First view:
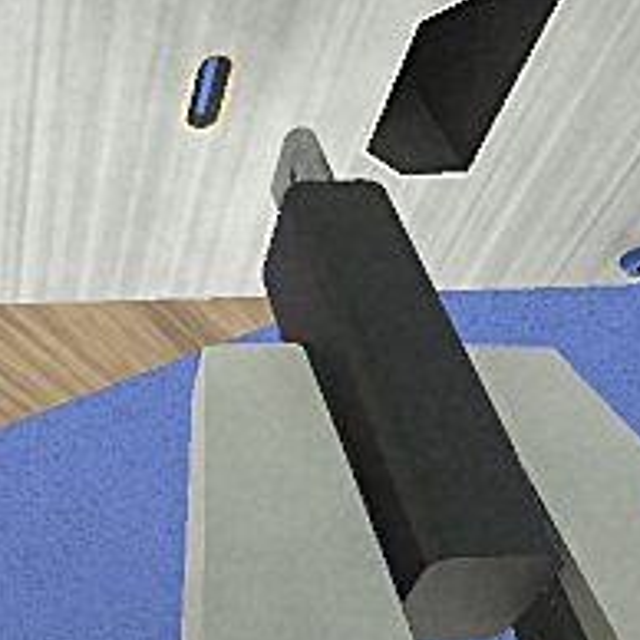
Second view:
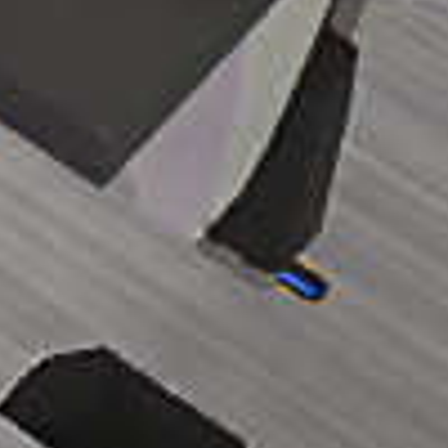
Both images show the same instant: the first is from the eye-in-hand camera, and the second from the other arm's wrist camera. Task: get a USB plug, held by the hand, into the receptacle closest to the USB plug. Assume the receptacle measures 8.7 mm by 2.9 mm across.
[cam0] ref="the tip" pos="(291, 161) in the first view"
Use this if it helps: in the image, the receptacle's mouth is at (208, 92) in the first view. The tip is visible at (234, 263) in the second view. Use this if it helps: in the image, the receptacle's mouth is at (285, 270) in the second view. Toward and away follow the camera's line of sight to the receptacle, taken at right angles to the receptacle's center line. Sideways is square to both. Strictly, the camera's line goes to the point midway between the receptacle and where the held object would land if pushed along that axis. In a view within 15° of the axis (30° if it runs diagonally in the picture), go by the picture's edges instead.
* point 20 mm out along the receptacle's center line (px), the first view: (282, 295)
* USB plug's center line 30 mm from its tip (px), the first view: (452, 564)
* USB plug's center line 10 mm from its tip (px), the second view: (248, 197)
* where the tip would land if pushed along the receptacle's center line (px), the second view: (229, 301)
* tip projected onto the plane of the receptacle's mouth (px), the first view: (268, 107)
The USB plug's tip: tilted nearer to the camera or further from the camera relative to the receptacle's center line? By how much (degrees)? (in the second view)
nearer, 1°
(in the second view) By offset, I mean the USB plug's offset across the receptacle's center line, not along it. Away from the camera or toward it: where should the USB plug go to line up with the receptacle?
Away from it
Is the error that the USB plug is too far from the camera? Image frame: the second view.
No
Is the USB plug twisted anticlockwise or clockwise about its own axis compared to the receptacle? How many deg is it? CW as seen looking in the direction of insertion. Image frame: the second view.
anticlockwise, 2°
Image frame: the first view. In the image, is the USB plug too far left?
No
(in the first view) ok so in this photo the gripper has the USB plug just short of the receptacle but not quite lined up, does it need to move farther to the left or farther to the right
farther to the left
